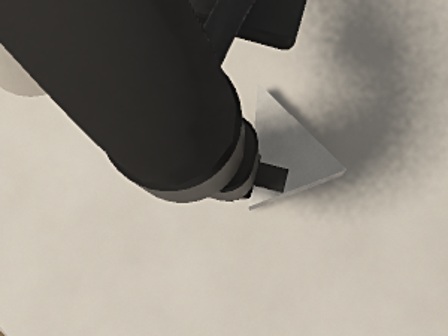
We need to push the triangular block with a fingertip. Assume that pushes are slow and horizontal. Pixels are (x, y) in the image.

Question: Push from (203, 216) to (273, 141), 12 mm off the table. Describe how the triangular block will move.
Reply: It slides, and turns clockwise by about 10° (seen from above).
